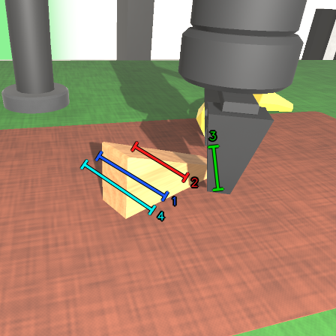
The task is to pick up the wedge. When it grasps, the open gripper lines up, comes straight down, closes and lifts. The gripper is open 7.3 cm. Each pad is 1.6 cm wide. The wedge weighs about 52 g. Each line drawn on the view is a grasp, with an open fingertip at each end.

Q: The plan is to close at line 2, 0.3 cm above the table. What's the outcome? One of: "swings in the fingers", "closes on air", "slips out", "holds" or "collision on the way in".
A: collision on the way in
